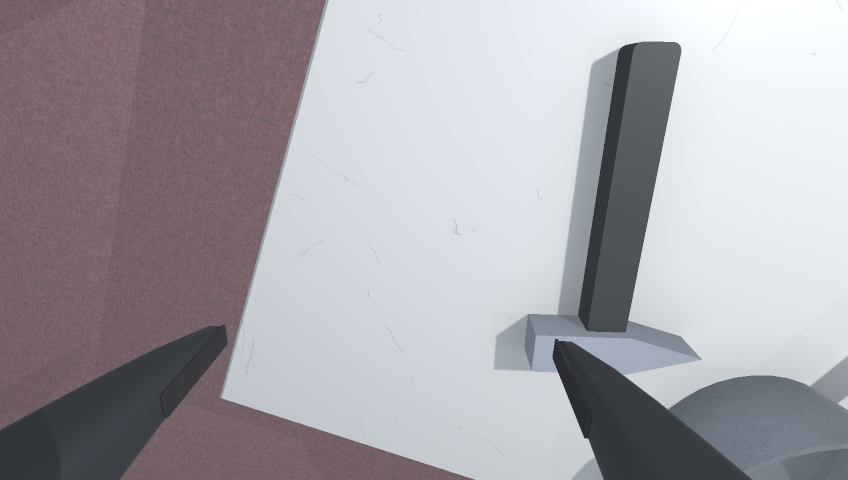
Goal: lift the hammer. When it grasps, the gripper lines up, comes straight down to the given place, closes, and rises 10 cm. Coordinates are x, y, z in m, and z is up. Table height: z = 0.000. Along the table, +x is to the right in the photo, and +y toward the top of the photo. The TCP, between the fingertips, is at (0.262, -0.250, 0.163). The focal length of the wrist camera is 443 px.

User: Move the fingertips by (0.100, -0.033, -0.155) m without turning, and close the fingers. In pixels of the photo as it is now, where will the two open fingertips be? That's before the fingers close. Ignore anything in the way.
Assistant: (524, 244) and (658, 249)

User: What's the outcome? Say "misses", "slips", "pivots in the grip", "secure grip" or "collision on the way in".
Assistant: pivots in the grip
